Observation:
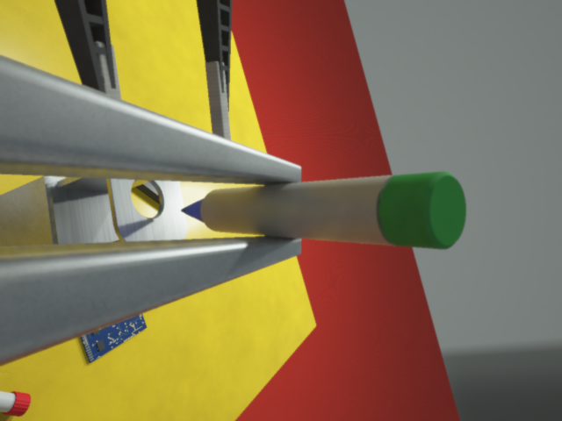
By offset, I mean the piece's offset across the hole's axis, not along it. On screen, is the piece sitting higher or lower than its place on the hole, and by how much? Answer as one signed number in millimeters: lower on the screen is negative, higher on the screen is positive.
-10.7 mm
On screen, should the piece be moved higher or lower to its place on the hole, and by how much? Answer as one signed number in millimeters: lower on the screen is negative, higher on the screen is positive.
+10.7 mm
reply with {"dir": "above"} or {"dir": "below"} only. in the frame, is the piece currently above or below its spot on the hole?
{"dir": "below"}
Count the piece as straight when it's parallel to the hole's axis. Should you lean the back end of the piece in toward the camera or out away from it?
away
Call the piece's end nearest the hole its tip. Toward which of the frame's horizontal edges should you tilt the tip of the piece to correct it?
Toward the bottom edge
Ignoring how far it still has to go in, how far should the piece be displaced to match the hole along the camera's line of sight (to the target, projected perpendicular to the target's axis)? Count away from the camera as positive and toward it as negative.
-11.4 mm
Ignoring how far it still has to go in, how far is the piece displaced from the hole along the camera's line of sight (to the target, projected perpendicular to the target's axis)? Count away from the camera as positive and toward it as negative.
+11.4 mm
